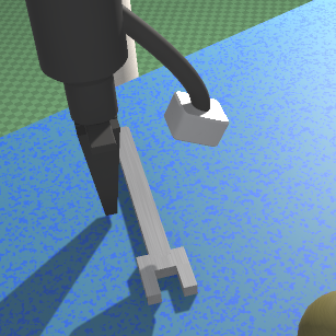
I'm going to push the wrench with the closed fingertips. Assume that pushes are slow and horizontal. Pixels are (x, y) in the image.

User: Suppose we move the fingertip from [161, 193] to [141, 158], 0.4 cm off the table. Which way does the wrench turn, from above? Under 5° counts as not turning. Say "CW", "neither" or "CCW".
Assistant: neither
